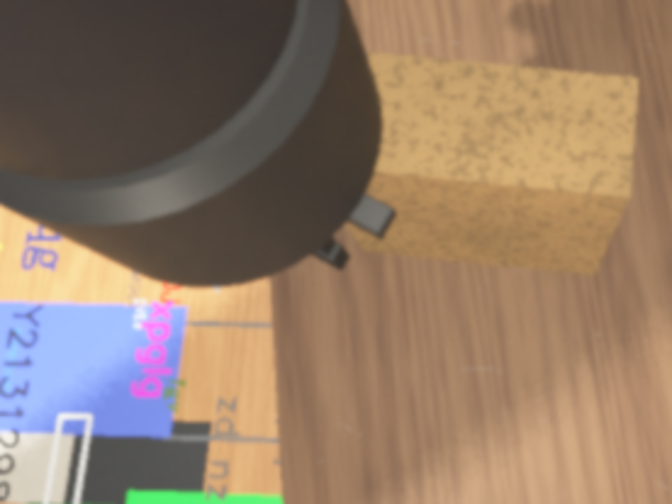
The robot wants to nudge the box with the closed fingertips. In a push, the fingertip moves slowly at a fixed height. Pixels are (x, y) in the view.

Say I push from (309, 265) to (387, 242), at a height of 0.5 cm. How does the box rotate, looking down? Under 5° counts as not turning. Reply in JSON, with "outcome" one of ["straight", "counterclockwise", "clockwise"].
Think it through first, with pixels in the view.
In the view, it goes mostly right.
The center of mass is at (479, 178). Projected to the push's height, it's at (483, 215).
The push's line passes through the center of mass.
Pushing right, through the center of mass, slides it with almost no turn.
Answer: {"outcome": "straight"}
